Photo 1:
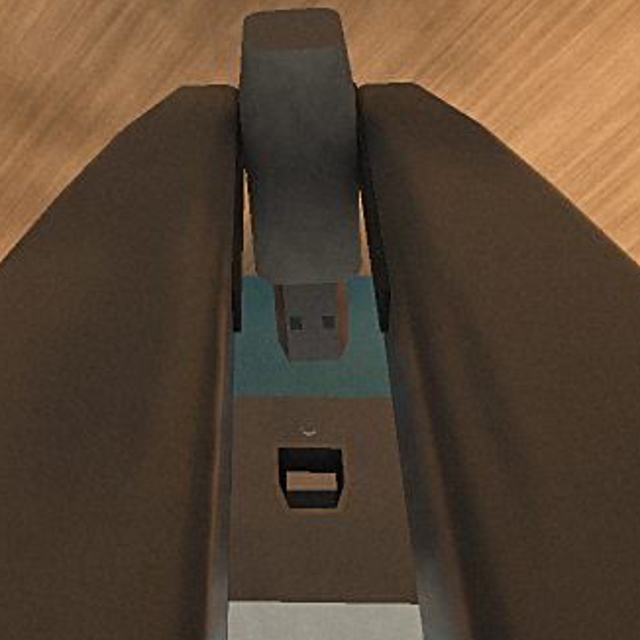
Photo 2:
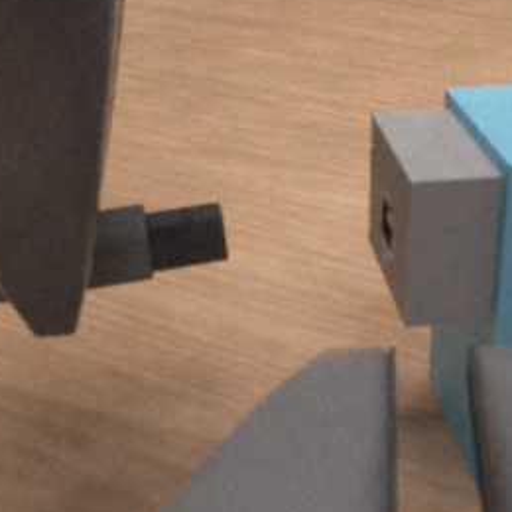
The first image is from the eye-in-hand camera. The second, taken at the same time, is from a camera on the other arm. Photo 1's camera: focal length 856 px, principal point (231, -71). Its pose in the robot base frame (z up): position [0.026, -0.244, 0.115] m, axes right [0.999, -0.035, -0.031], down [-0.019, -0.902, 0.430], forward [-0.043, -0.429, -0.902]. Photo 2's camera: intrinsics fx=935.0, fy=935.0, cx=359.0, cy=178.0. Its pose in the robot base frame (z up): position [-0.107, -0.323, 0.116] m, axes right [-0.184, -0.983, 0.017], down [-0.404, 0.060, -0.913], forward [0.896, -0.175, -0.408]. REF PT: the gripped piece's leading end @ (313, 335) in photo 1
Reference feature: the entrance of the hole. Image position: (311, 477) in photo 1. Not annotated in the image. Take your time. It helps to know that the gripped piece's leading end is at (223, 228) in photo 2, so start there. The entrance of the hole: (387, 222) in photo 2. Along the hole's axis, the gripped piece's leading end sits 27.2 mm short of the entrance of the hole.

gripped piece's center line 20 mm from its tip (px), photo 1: (303, 192)
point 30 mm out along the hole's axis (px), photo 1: (312, 311)
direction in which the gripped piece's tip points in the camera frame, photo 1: [0.09, 0.93, 0.36]
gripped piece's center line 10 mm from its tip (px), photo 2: (161, 238)
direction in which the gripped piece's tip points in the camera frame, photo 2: [0.97, -0.15, 0.19]
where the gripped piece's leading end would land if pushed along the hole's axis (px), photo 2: (387, 217)
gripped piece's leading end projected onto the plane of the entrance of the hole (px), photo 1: (311, 484)
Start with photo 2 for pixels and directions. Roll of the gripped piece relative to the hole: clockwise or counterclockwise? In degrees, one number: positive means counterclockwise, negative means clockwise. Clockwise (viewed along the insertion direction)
0
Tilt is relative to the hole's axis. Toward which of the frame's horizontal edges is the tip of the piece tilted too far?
Toward the top edge
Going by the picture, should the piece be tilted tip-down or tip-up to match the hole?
tip-down
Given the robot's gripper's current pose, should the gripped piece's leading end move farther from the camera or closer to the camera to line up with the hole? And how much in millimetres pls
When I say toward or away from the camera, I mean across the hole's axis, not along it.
0.4 mm farther
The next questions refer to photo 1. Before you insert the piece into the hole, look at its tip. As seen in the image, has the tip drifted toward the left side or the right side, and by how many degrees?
The right side, 3 degrees
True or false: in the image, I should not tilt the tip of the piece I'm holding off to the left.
False
